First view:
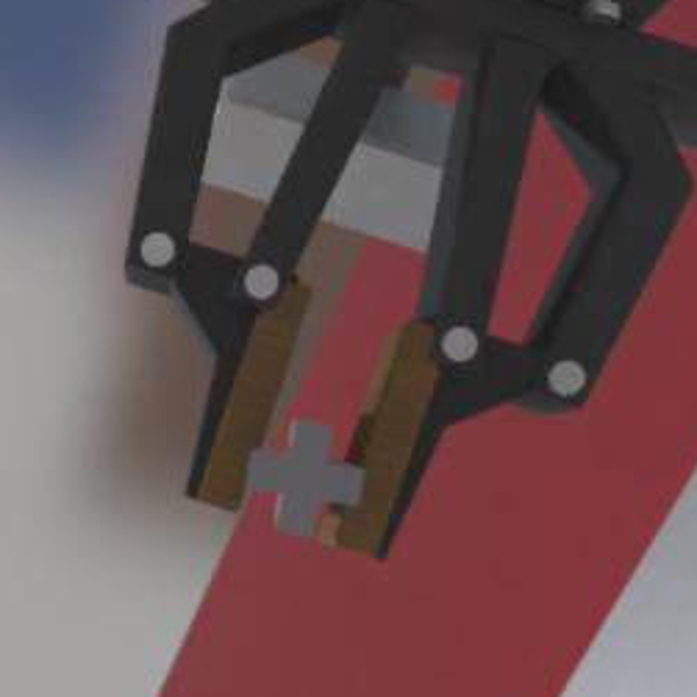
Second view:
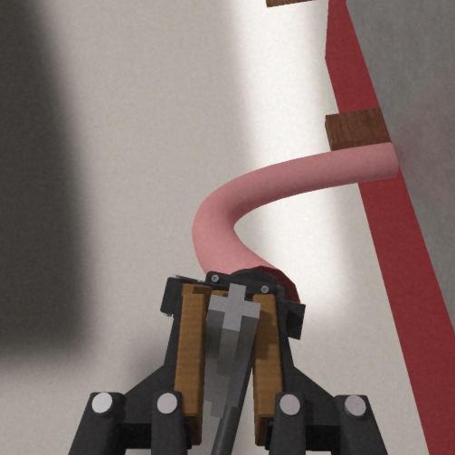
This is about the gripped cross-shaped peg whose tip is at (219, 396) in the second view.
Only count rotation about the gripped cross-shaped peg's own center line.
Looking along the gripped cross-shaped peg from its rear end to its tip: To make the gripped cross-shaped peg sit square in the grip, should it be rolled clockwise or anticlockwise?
anticlockwise

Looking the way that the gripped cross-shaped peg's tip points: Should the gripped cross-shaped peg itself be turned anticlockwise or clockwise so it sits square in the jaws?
anticlockwise

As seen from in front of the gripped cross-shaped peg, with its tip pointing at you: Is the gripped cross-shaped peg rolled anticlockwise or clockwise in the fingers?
anticlockwise
